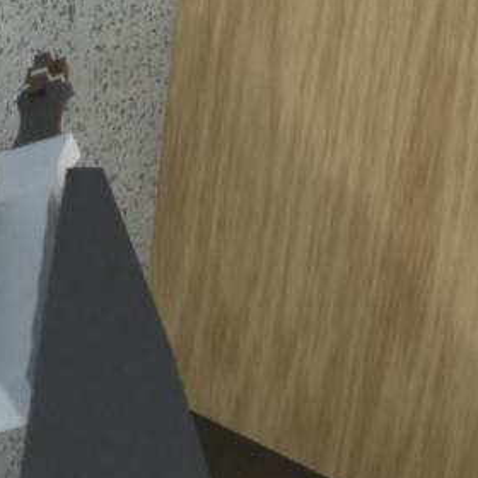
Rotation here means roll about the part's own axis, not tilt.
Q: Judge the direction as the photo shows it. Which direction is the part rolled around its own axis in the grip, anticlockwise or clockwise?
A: anticlockwise
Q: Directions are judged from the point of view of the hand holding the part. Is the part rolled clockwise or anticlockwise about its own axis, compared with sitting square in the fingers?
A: anticlockwise
